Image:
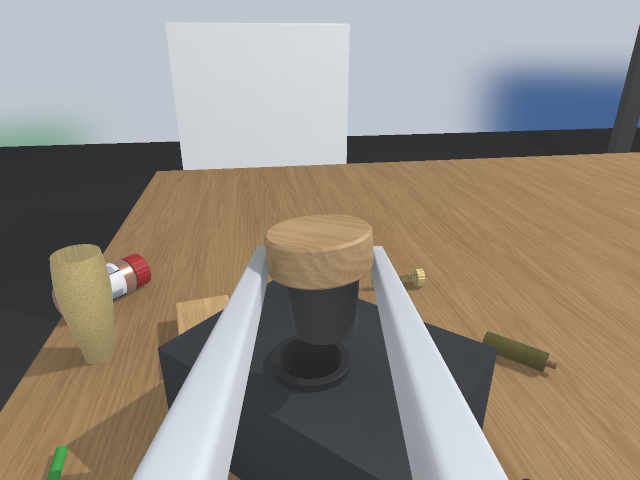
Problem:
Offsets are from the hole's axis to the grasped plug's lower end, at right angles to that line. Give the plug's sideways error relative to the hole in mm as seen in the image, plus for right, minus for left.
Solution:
+6.5 mm
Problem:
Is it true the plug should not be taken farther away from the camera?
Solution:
No
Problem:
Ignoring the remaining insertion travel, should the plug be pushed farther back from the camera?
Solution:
Yes.
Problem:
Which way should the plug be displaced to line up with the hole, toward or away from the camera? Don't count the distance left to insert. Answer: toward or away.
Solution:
away
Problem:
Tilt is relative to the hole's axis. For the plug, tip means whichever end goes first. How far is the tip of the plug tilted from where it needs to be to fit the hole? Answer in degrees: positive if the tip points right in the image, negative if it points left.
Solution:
+4.3°
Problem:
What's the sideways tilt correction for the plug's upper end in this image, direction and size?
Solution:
Right, 4.3°
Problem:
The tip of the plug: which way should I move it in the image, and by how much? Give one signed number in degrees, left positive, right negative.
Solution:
4.3°
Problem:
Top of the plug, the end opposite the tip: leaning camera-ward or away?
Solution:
Away
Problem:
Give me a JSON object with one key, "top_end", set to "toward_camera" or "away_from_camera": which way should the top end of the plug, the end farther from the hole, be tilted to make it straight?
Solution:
{"top_end": "toward_camera"}
